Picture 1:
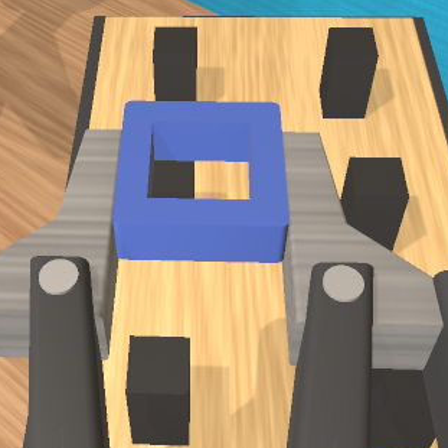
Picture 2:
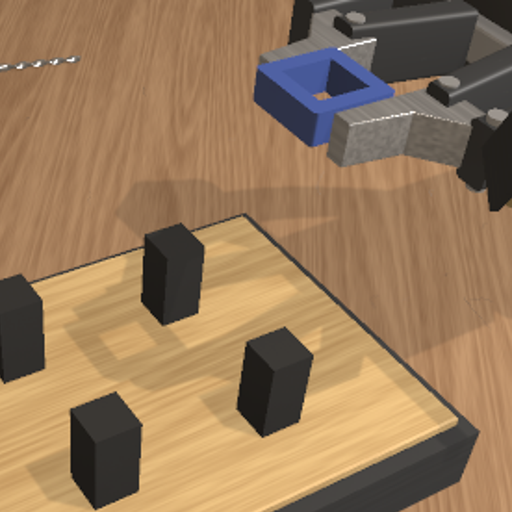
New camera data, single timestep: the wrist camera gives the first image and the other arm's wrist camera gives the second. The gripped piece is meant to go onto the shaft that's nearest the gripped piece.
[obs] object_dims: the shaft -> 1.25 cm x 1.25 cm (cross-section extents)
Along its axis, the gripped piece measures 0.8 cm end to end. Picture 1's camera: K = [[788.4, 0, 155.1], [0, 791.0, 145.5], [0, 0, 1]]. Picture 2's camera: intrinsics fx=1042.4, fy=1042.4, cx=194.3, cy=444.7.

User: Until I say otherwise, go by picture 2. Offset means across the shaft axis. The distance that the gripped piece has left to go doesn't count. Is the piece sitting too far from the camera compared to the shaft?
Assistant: Yes
